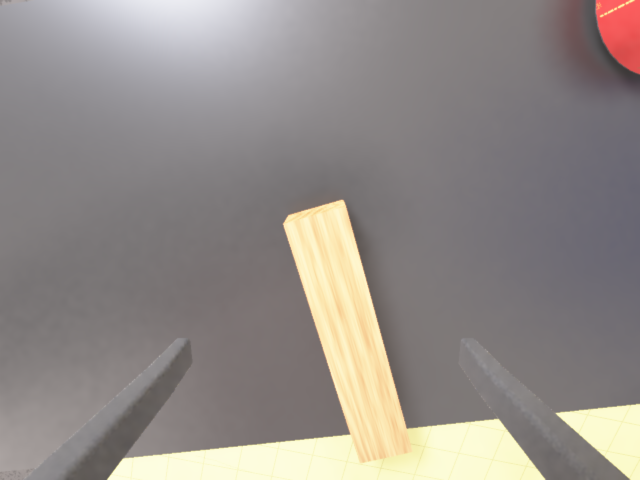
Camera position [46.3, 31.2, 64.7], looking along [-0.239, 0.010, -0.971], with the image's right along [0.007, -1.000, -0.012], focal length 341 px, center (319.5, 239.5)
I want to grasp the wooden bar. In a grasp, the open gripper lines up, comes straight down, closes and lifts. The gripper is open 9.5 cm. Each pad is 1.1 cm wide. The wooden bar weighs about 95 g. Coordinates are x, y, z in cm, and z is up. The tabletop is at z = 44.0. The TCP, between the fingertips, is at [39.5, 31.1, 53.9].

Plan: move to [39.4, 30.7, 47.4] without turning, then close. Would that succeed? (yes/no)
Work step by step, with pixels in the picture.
Open fingertips: [244, 287] and [420, 286]
Their height above the table: 3.4 cm
Way in: clear.
Between the pads: nothing. They close 0.6 cm short of it.
Answer: no
